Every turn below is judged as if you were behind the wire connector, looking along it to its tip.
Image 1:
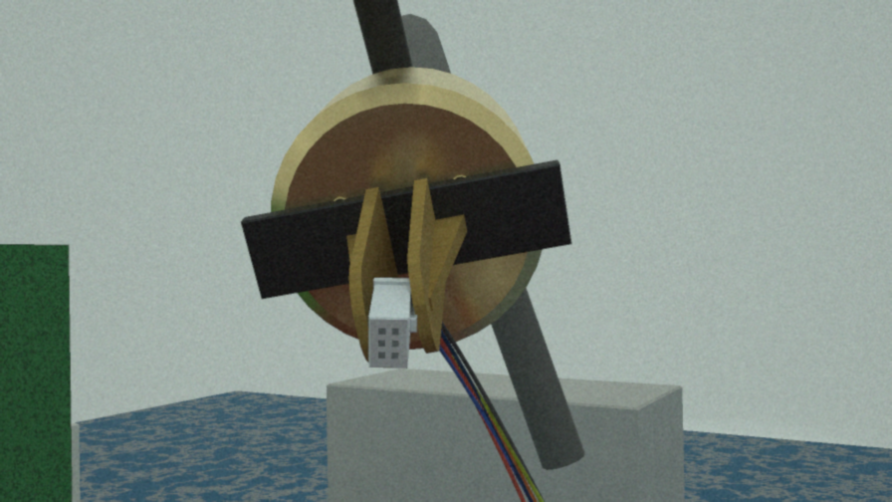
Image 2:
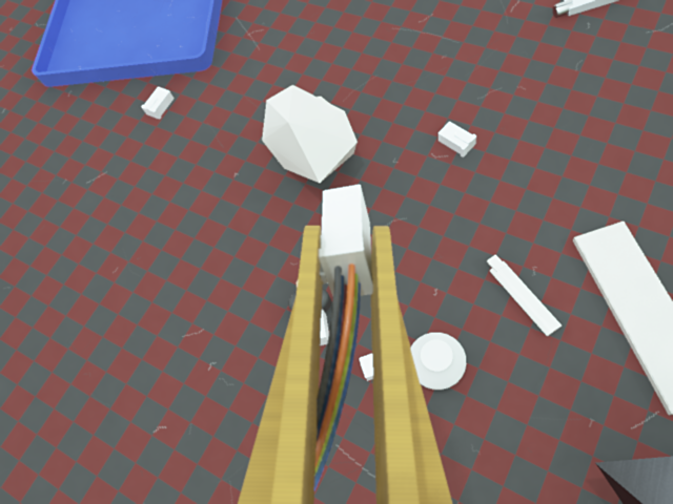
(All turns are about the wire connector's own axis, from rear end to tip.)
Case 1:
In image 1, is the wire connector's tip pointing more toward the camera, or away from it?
Toward
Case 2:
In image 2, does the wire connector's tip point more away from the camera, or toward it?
Away
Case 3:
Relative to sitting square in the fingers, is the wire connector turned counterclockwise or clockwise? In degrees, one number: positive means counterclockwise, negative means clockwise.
12
